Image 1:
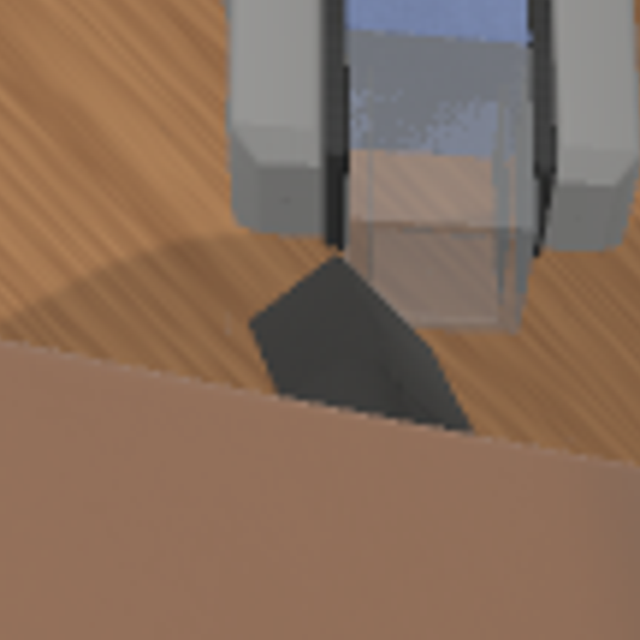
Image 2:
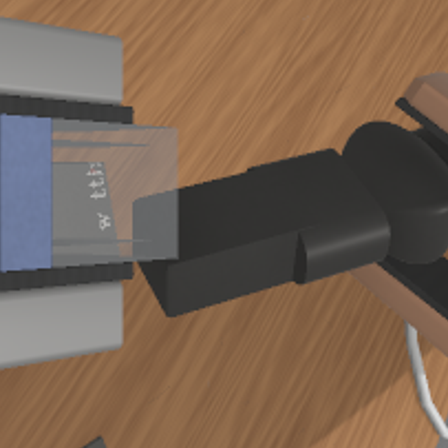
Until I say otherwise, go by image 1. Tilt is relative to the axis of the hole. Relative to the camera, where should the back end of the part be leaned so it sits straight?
Away from the camera
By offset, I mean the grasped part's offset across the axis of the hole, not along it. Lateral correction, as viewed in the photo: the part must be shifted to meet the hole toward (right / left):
Right
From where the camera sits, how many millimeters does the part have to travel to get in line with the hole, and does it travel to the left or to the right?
8 mm, to the right
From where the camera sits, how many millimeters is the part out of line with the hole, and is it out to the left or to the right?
8 mm, to the left
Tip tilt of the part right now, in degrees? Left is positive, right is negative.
+14°
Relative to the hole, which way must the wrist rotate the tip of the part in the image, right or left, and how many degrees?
Right, 14 degrees
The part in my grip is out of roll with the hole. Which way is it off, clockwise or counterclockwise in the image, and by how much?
Counterclockwise, by 36°.
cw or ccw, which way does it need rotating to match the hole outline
cw
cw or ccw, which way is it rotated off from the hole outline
ccw
